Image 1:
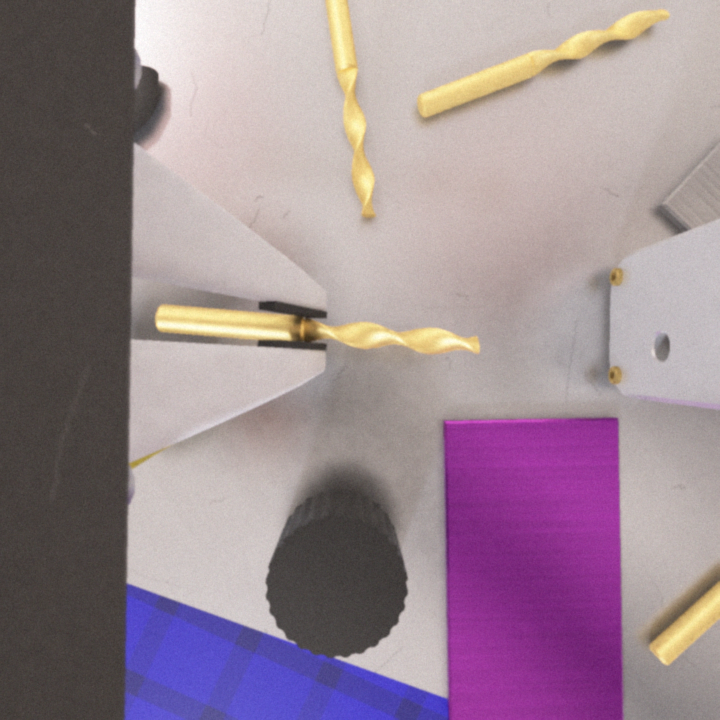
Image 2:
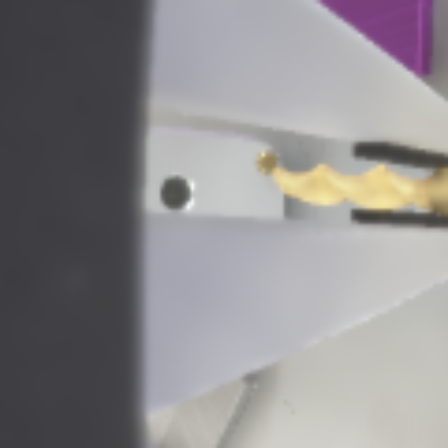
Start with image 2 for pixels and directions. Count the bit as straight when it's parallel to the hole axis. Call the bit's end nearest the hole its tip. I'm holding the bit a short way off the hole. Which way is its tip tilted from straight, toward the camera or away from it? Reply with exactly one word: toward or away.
away

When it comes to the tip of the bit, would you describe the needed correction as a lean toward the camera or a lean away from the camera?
Toward

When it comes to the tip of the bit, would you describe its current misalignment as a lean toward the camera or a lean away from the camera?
Away

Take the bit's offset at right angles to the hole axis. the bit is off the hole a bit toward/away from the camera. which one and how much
toward, 1 mm

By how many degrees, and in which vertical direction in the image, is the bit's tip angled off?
4° up

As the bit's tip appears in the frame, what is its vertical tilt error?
Tip tilted up
